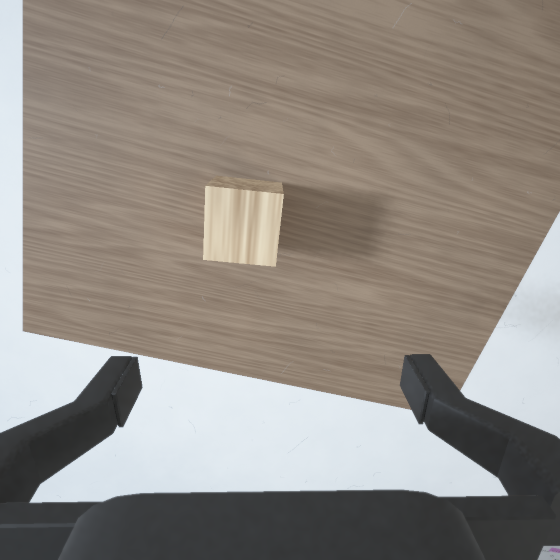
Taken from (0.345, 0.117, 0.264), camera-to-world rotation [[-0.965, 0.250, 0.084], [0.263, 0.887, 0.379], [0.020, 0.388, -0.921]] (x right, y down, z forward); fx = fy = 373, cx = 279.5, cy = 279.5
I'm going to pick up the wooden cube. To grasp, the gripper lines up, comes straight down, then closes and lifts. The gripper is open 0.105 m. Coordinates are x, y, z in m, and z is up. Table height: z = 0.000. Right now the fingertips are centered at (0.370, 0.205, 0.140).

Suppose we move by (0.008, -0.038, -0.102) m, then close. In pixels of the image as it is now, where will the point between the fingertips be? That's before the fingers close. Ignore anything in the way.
(243, 223)

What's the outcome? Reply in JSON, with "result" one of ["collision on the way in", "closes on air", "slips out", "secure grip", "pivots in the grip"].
{"result": "secure grip"}

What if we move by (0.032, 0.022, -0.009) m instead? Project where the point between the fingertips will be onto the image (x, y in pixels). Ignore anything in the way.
(217, 413)

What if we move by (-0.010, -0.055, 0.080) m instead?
(235, 395)

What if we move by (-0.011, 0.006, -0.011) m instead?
(300, 360)

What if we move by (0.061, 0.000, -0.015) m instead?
(141, 381)

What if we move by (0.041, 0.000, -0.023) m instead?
(187, 361)

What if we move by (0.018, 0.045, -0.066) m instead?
(263, 371)

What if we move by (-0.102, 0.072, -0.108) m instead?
(435, 326)

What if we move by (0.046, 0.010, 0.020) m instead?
(160, 454)
